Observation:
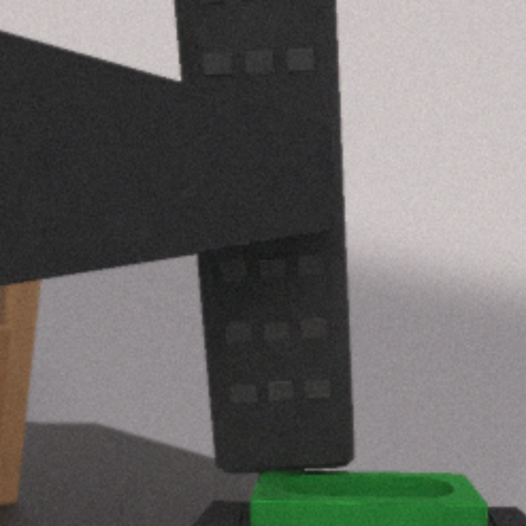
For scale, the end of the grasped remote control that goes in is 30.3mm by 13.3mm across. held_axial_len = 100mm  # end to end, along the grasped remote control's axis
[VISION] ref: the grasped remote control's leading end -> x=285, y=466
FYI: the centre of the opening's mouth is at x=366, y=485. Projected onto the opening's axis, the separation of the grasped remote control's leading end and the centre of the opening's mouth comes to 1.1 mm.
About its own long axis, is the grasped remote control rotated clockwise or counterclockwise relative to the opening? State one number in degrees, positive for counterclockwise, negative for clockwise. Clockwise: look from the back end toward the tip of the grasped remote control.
2.6
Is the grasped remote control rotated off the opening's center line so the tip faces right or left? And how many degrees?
4.1° right
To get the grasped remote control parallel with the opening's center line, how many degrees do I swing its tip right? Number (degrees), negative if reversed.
-4.1
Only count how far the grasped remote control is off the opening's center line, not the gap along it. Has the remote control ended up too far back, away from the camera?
Yes
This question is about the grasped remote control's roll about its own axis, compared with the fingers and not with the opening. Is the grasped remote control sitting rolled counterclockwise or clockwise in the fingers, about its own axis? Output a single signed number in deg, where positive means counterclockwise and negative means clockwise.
-28.2
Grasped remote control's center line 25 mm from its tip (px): x=278, y=349
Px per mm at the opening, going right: 4.9
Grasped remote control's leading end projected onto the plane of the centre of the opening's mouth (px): x=285, y=471
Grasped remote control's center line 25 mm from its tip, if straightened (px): x=286, y=349
